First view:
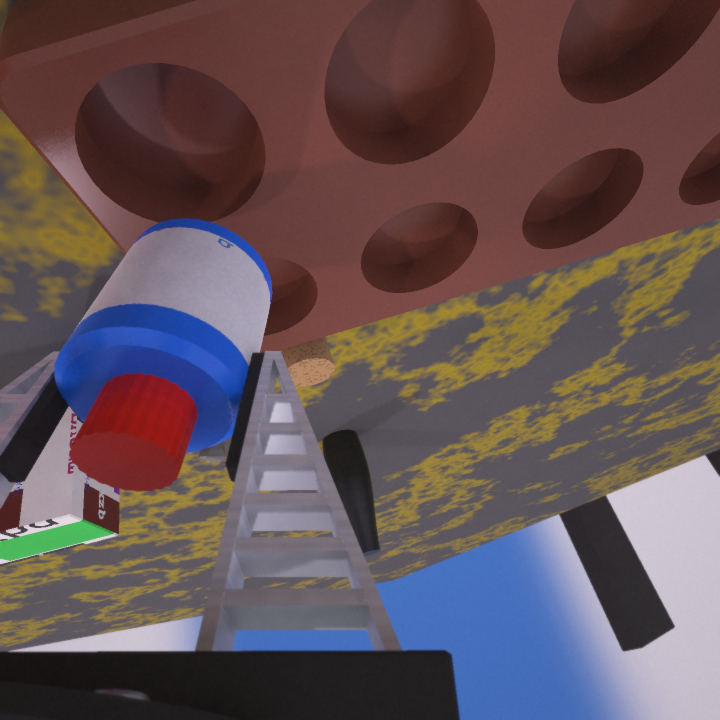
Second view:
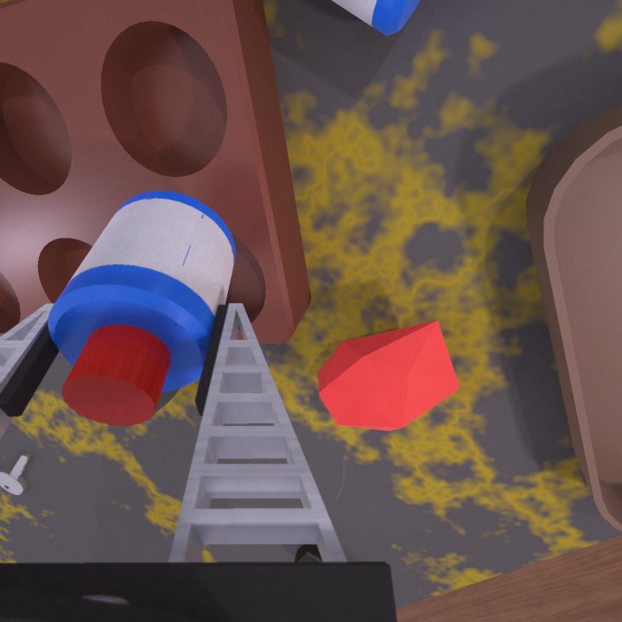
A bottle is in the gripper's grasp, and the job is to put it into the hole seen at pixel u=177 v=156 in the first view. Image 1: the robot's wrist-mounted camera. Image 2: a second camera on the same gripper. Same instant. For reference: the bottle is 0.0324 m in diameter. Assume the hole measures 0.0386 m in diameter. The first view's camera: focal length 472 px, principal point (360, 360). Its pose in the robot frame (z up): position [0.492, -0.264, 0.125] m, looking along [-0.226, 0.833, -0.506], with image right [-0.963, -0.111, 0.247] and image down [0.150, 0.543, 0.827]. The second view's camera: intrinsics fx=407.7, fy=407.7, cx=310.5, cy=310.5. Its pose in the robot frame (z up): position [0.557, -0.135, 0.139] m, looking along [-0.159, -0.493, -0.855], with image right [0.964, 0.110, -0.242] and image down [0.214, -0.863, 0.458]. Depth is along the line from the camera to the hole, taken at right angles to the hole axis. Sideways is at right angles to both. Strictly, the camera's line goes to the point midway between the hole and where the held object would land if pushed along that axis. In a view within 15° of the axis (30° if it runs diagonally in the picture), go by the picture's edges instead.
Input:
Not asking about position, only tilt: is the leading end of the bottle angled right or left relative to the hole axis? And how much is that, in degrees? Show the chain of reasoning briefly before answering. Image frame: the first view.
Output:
Leading end at (204, 278)
50 mm back along its center line: (129, 455)
If it were straight, that would be at (226, 481)
The difference has a component of 90.7 px left
At about 6.31 px/mm, that's 90.7 / 6.31 = 14.4 mm
Its back end leans asin(14.4 / 50) = 17° that way, so its leading end points right
Answer: right, 17°
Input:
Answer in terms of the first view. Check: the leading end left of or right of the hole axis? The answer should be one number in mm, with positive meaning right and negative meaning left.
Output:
3.3
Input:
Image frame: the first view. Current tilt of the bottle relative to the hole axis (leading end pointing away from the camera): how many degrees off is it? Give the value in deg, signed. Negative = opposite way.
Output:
12
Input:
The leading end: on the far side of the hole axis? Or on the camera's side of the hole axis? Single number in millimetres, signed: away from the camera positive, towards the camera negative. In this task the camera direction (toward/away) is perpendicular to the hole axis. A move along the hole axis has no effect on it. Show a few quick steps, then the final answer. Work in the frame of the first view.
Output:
The first view: leading end at (204, 278), hole at (177, 156)
The second view: leading end at (176, 242), hole at (211, 282)
Let g be the gap along the axis, d the offset away from the first view's camera, and s the offset to the right in the first view
s ≈ 3.3 mm
In the first view it looks 26.2 mm out along the axis: 0.56 g + 0.83 d - 0.02 s = 26.2
In the second view it looks -0.5 mm out along the axis: 0.6 g - 0.65 d + 0.47 s = -0.5
Solving: g = 17.8 mm, d = 19.6 mm
Answer: 19.6
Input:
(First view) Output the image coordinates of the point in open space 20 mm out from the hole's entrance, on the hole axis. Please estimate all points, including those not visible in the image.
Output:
(182, 217)
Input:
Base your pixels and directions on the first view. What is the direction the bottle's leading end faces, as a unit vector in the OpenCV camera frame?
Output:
[0.00, -0.69, 0.73]
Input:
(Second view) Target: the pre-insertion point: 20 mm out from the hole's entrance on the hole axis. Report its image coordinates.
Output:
(180, 309)
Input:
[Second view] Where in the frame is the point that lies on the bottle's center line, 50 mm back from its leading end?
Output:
(112, 394)
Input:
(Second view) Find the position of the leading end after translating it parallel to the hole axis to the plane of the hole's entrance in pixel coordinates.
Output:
(207, 224)
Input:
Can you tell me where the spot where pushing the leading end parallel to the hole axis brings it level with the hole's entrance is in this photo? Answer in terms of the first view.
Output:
(198, 226)
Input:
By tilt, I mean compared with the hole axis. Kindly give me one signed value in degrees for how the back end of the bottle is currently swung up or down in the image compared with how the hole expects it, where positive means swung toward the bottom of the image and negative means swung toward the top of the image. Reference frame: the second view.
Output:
+21°
